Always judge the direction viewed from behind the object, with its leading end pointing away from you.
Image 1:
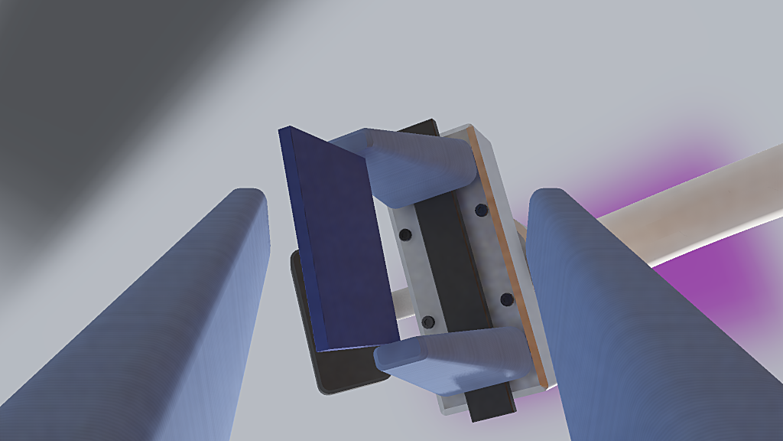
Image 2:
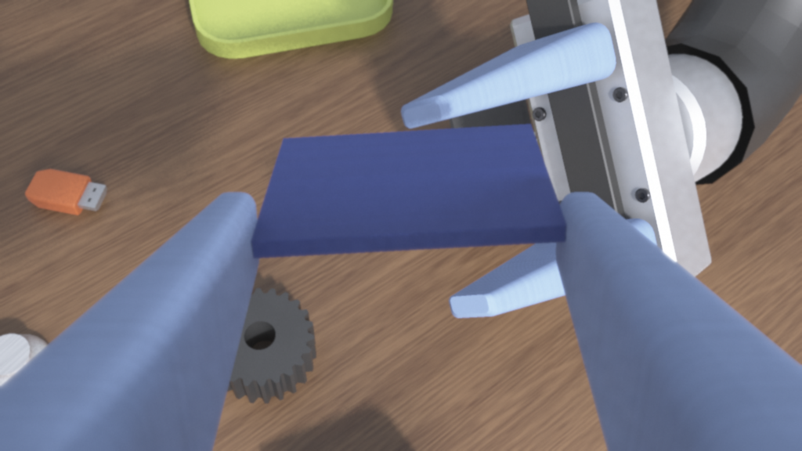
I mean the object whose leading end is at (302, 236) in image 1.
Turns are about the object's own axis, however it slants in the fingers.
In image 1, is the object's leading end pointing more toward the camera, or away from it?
toward
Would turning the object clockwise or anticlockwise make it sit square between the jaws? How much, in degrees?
clockwise, 3.6°
